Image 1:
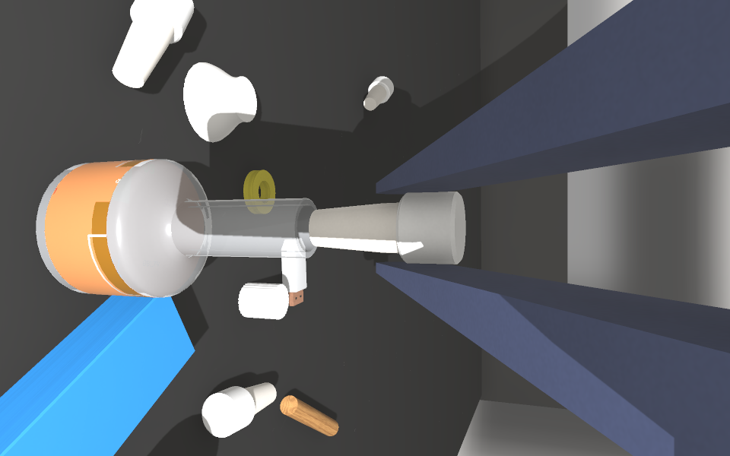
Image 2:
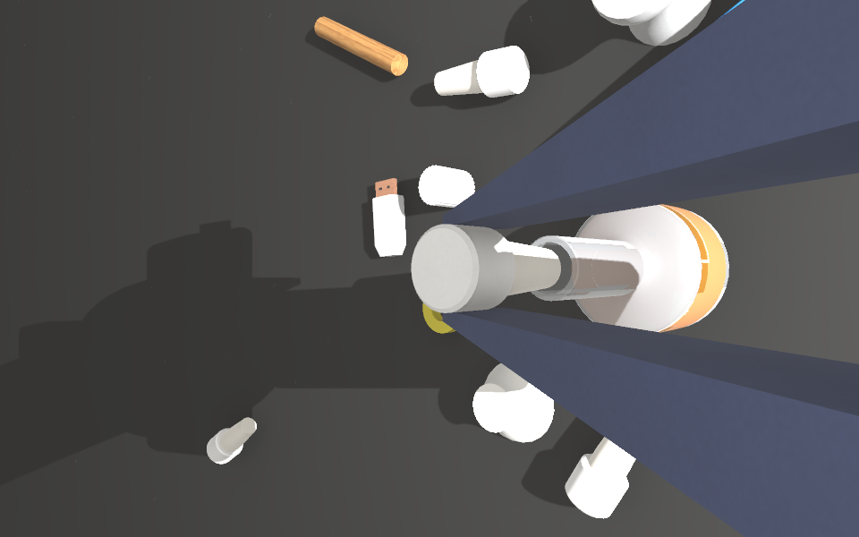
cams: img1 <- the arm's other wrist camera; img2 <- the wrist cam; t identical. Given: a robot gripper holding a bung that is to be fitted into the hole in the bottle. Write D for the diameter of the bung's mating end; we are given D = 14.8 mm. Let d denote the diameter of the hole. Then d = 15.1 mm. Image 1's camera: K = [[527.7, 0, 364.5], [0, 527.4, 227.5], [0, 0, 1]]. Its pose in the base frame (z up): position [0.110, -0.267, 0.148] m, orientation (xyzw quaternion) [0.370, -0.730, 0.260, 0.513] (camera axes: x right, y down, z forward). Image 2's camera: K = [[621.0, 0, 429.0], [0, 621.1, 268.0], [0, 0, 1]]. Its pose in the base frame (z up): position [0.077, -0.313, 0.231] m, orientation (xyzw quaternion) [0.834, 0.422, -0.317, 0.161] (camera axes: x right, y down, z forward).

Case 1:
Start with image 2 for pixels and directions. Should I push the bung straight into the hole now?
Yes. It's lined up and straight, so slide it straight in.
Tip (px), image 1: (316, 228)
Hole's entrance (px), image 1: (308, 228)
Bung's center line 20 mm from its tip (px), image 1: (377, 228)
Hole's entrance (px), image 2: (548, 268)
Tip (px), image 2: (543, 268)
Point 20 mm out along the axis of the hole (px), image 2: (509, 268)
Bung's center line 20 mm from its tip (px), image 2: (502, 268)
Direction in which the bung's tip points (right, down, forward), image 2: [0.67, 0.00, 0.75]
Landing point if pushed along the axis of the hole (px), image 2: (548, 268)
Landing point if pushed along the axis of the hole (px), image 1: (308, 228)

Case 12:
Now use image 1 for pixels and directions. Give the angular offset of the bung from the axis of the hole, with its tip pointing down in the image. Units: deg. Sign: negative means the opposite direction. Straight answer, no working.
0
